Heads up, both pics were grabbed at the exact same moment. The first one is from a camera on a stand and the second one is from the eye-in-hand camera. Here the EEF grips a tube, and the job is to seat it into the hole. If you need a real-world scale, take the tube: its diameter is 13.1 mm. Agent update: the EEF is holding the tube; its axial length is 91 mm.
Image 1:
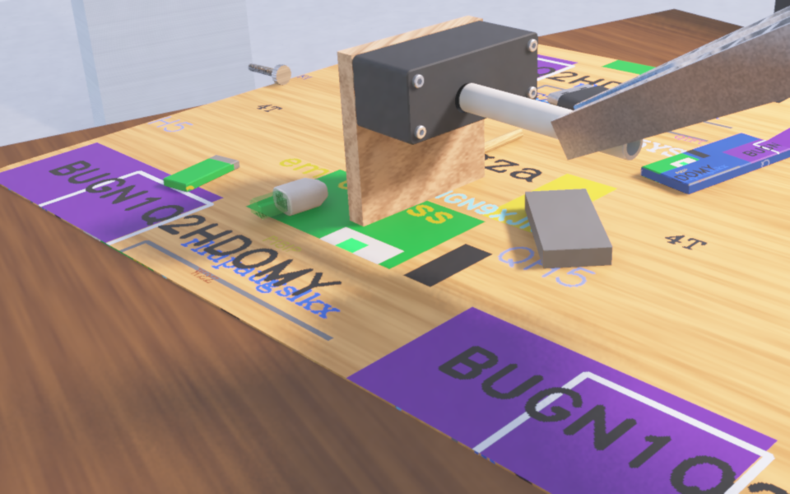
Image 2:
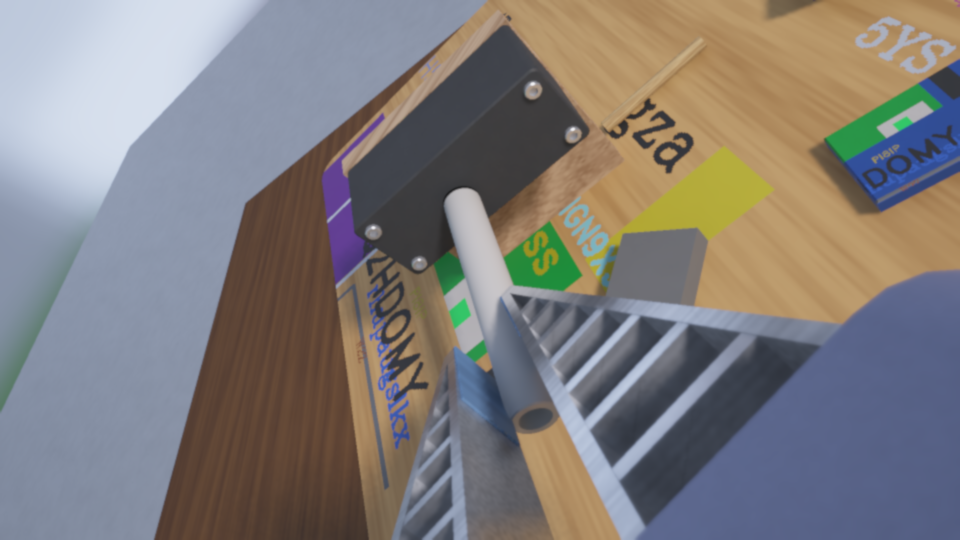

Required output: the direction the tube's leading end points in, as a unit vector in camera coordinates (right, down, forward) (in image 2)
[-0.22, -0.65, 0.72]

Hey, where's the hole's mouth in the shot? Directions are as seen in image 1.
(465, 98)

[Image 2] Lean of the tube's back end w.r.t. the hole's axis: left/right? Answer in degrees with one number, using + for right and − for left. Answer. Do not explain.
0

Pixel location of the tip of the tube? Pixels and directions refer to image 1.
(469, 97)

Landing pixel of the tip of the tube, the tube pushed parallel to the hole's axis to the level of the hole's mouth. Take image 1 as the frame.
(466, 96)

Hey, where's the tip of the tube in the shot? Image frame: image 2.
(462, 204)

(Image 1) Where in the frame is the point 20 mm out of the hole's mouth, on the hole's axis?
(497, 107)

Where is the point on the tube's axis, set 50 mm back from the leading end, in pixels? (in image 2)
(496, 302)

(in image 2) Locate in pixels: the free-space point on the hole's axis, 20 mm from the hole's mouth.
(473, 236)

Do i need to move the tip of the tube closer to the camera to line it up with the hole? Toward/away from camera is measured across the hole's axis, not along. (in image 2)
No

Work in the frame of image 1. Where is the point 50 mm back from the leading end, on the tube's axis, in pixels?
(553, 121)

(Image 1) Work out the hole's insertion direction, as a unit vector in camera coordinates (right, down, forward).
[-0.66, -0.31, 0.69]

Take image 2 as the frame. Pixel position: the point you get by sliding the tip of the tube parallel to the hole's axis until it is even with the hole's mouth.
(461, 200)

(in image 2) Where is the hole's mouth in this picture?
(461, 202)
